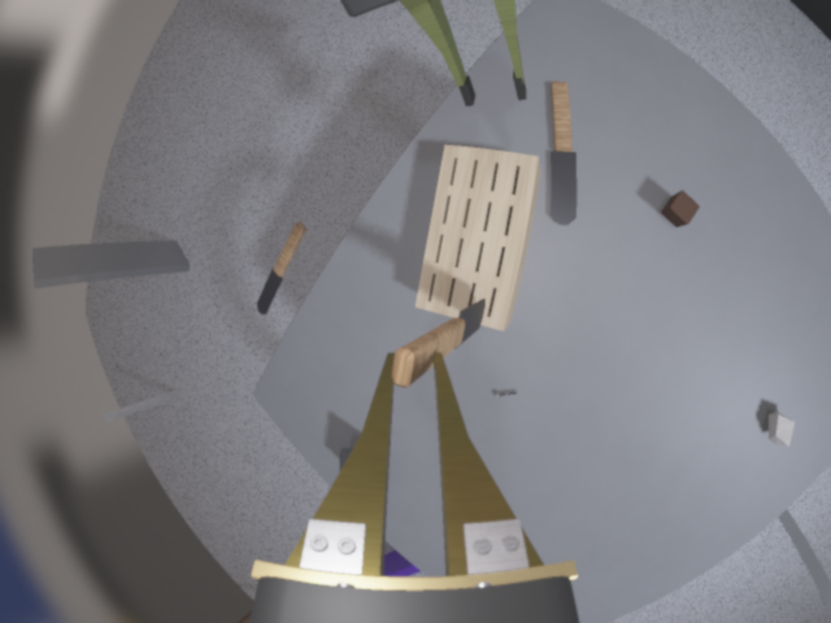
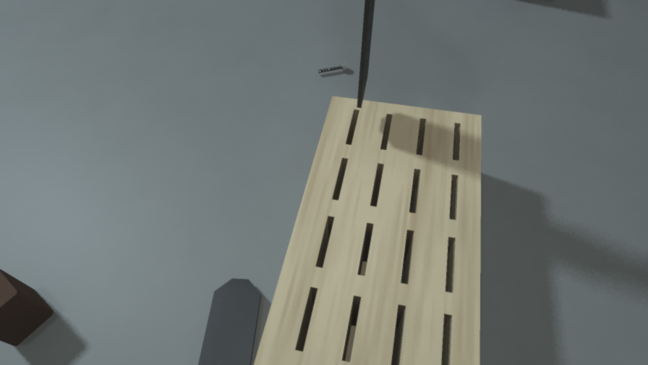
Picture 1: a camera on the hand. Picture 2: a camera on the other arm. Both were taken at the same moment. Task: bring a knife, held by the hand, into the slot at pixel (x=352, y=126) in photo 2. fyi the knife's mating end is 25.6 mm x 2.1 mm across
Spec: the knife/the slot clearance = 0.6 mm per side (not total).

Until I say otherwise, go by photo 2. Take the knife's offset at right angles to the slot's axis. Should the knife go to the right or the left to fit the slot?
It should go to the left.
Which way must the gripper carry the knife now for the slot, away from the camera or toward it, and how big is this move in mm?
Toward the camera, 7.2 mm.
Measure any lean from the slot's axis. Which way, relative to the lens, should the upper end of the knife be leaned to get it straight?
Toward the lens
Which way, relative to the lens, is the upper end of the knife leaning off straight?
Away from the lens
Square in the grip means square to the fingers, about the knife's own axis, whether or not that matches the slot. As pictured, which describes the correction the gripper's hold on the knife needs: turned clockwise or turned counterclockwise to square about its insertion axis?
It needs to be turned counterclockwise.
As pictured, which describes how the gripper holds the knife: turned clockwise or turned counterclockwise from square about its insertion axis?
It's held turned clockwise from square.
